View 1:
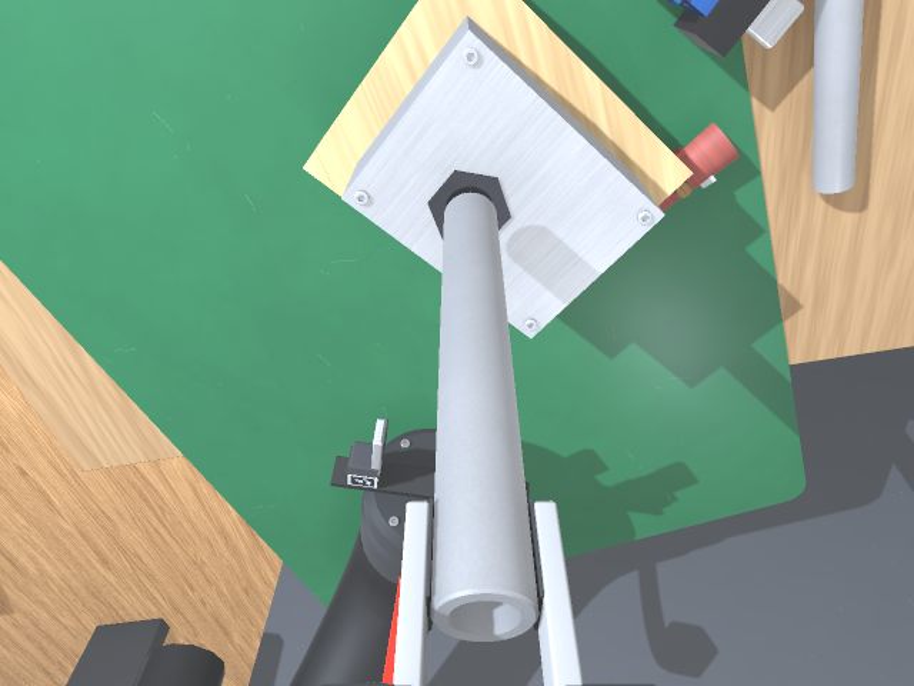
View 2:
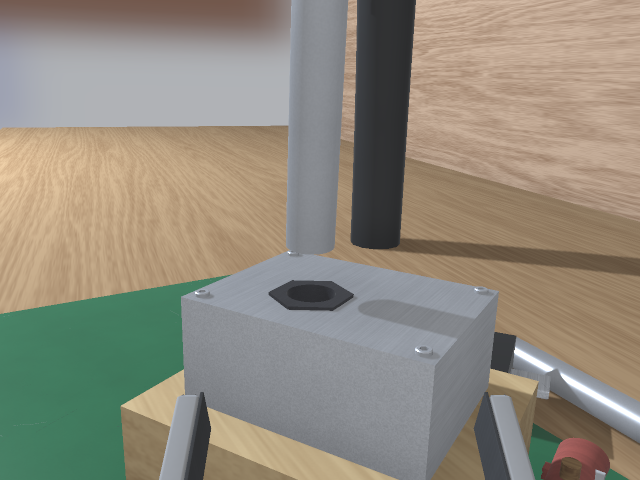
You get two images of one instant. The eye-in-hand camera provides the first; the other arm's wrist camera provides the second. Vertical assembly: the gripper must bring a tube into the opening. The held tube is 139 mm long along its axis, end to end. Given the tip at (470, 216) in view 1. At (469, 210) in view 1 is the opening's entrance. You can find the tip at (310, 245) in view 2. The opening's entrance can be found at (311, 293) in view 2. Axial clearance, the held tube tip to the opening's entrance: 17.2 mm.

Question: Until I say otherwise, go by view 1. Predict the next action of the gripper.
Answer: Tilt the tube's back end 6° towards the camera, pivoting on its tip. Shift the tube 4.5 mm away from the camera. Then guide it straight in.
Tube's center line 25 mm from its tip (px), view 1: (471, 255)
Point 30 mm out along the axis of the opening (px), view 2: (312, 214)
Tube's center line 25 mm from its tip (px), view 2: (312, 179)
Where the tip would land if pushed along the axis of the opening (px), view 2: (309, 288)
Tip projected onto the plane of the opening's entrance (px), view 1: (469, 198)
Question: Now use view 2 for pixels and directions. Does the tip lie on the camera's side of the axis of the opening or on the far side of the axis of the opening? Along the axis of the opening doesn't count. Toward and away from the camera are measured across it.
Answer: Far side
